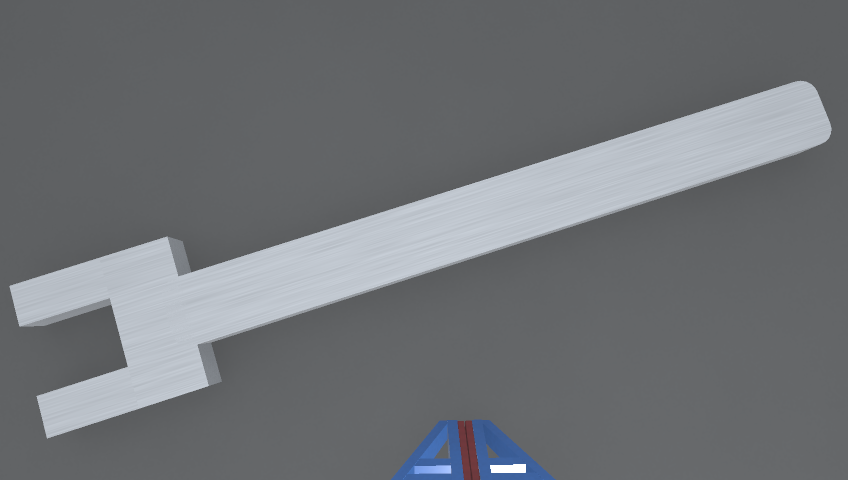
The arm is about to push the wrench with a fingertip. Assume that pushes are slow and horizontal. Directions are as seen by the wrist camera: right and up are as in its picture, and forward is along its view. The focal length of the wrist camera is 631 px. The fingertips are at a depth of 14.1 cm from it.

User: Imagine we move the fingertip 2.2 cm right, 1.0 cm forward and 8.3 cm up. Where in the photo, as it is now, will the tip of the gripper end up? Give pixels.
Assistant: [552, 69]

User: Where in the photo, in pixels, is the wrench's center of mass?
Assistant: [401, 244]

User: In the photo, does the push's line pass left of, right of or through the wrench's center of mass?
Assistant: Right of it

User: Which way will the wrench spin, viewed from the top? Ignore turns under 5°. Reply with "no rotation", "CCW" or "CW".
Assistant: CCW
